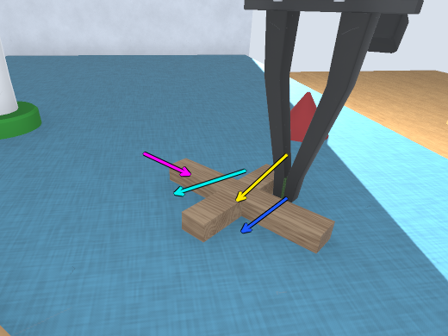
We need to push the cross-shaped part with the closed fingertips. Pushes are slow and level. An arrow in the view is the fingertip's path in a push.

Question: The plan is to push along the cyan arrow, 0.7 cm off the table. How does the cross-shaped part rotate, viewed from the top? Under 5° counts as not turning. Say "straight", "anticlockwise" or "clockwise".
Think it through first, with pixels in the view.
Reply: The push goes from [244, 170] to [175, 193].
In the view, it goes mostly left.
The center of mass is at [239, 197].
The push's line passes above the center of mass.
Pushing left, above the center of mass, turns it counterclockwise.
Answer: anticlockwise
